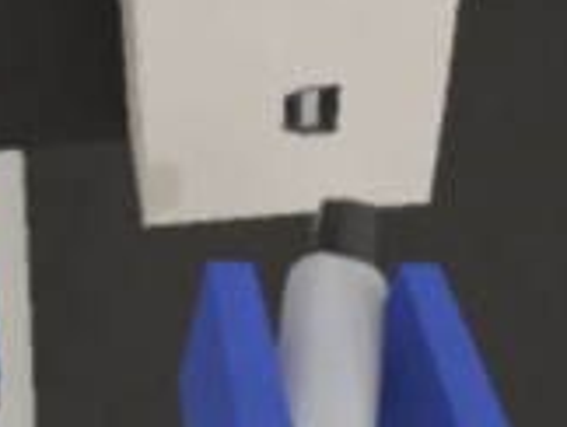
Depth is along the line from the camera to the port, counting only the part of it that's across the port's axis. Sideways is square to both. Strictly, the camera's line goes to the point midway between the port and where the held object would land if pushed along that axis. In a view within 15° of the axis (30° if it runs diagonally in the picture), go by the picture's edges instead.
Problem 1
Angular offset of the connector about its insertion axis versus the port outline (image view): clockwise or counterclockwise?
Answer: clockwise

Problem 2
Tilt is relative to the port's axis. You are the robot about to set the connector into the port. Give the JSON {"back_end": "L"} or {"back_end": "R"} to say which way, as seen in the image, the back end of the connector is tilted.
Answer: {"back_end": "L"}

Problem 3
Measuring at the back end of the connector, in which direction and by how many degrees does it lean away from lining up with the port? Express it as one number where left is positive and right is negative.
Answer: +15.2°
